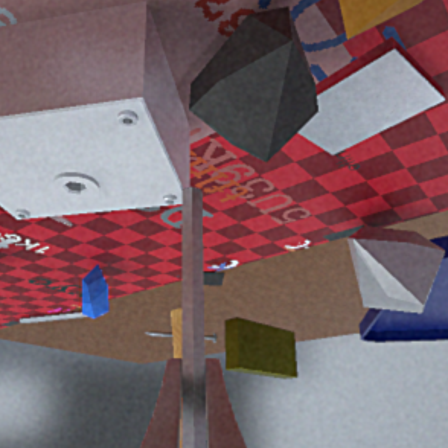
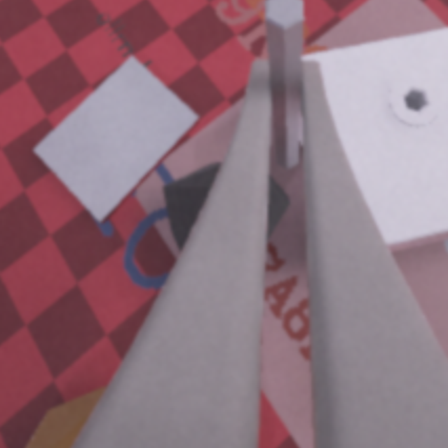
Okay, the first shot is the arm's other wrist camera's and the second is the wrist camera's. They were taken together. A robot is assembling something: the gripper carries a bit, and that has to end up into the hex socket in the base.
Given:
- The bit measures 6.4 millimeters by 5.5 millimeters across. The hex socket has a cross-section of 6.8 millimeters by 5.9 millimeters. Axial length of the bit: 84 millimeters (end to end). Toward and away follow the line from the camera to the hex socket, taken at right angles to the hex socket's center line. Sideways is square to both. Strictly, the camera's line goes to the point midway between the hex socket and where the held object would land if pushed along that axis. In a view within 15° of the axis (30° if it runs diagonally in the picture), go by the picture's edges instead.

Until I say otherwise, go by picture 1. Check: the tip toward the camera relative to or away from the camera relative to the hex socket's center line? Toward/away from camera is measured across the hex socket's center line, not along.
Toward
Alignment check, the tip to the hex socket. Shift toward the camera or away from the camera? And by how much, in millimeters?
Away, 23.7 mm
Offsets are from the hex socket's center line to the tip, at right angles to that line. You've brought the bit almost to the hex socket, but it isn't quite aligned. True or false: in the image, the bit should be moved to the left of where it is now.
True
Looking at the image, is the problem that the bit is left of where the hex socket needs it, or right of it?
It's right of it.
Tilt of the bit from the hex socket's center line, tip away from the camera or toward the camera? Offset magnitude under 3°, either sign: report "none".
none
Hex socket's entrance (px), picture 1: (75, 188)
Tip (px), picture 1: (192, 191)
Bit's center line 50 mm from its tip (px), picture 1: (193, 378)
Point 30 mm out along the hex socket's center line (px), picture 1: (67, 278)
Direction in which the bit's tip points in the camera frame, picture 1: [-0.01, -0.95, 0.32]
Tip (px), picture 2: (287, 157)
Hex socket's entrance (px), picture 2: (415, 100)
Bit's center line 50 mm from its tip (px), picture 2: (286, 89)
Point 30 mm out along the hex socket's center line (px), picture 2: (436, 62)
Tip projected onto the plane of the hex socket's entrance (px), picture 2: (287, 166)
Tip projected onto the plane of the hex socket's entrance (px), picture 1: (192, 155)
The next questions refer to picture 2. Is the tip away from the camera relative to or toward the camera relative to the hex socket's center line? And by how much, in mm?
Toward, 31.1 mm
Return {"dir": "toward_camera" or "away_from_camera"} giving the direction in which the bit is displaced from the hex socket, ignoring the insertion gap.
{"dir": "toward_camera"}
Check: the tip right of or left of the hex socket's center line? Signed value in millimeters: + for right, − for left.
-27.0
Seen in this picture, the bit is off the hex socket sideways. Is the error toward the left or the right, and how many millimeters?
Toward the left, 27.0 mm
